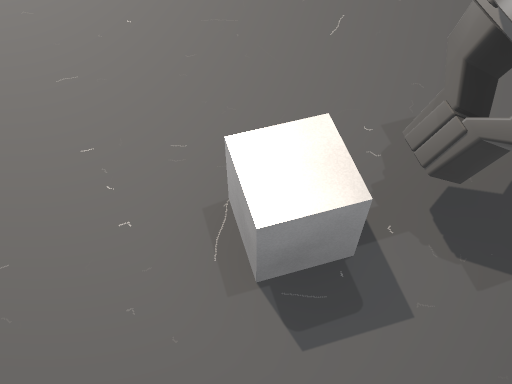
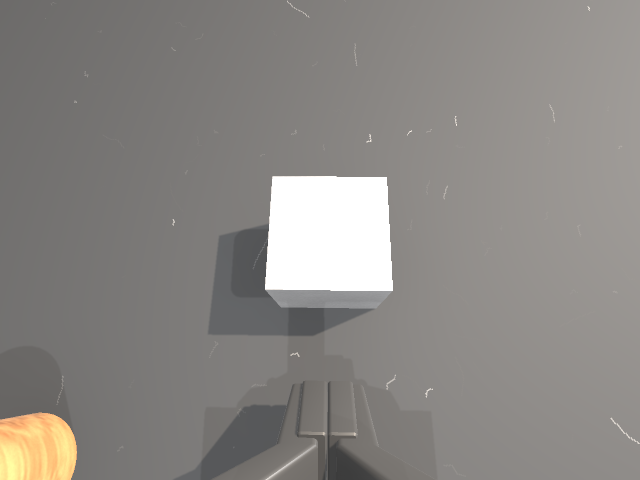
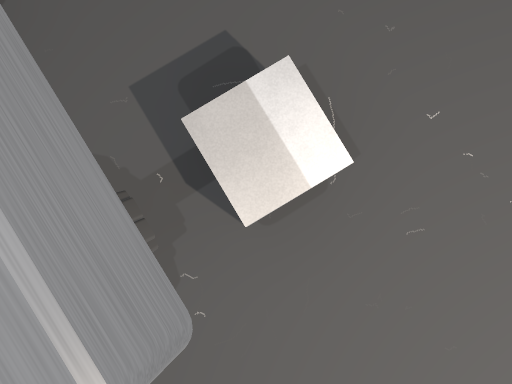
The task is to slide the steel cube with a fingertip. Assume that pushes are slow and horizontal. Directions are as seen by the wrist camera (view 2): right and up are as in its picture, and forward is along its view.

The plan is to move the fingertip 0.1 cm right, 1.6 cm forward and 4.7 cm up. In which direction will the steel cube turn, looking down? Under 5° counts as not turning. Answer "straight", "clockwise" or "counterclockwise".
straight

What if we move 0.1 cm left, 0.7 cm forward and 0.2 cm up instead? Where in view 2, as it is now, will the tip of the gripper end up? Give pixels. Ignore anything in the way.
[324, 397]

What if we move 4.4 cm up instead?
[327, 279]
